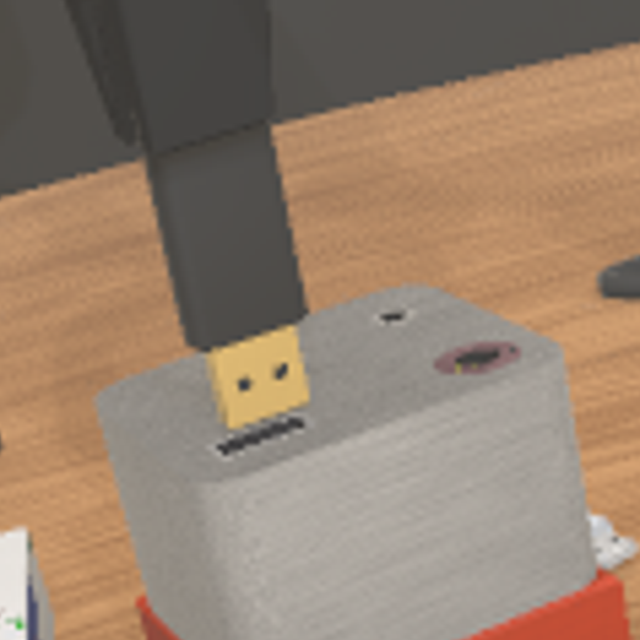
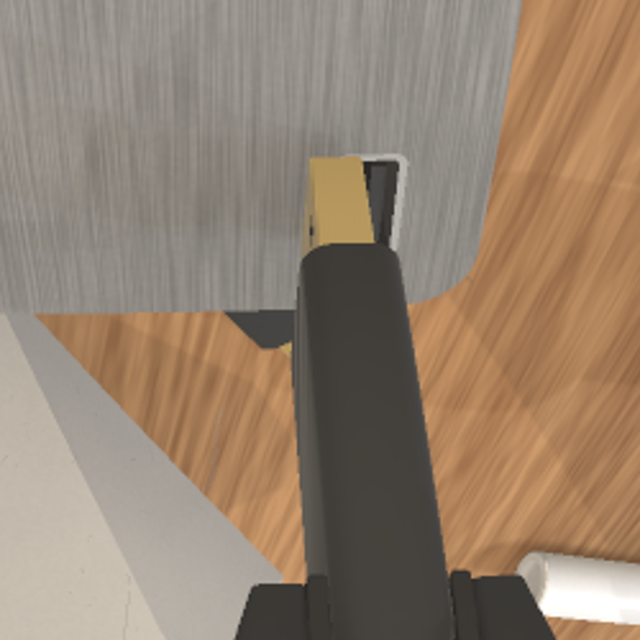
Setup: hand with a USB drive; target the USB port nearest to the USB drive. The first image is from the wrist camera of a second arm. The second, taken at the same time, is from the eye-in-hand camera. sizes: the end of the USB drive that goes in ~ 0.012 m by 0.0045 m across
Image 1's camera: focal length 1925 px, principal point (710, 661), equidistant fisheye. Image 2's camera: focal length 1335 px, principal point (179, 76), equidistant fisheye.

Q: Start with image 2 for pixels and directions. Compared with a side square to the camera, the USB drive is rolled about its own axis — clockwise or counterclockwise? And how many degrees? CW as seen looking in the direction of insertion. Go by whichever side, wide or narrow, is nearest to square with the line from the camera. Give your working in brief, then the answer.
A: Across its tip, its midline runs from (304, 205) to (355, 204)
Square to the camera, that would run from (304, 208) to (355, 201)
So it's rolled about 9° clockwise
Final answer: clockwise, 9°

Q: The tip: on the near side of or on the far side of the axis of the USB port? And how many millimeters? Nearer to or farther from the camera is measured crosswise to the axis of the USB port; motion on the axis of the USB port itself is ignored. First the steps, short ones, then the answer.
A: Image 2: tip at (330, 205), USB port at (366, 211)
Image 1: tip at (265, 412), USB port at (261, 435)
Let g be the gap along the axis, d the offset away from image 2's camera, and s the offset to the right in image 2
s ≈ -3.1 mm
In image 2 it looks -1.0 mm out along the axis: 0.72 g + 0.7 d + 0.01 s = -1.0
In image 1 it looks 2.9 mm out along the axis: 0.93 g - 0.16 d - 0.32 s = 2.9
Solving: g = 1.5 mm, d = -3.0 mm
Final answer: near side, 3.0 mm

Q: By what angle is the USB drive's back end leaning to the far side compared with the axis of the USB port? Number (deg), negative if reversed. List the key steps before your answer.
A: If it were straight, the USB drive would be seen about 45° from end-on
It's seen about 45° from end-on
Its back end leans 45 - 45 = 0°
Final answer: 0

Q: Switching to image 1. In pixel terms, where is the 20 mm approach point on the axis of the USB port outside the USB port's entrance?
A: (229, 296)

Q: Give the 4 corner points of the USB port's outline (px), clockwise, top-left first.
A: (212, 446), (296, 415), (310, 425), (225, 456)

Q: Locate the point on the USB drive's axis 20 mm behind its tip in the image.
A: (235, 274)

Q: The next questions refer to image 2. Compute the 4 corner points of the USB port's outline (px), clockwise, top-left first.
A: (342, 161), (400, 159), (388, 257), (334, 259)

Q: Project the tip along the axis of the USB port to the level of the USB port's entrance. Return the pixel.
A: (328, 192)

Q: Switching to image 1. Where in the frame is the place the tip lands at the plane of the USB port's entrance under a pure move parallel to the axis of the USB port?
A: (268, 422)

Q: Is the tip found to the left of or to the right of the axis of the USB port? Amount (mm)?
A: right, 1.3 mm

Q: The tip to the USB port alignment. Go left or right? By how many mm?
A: left, 1.3 mm
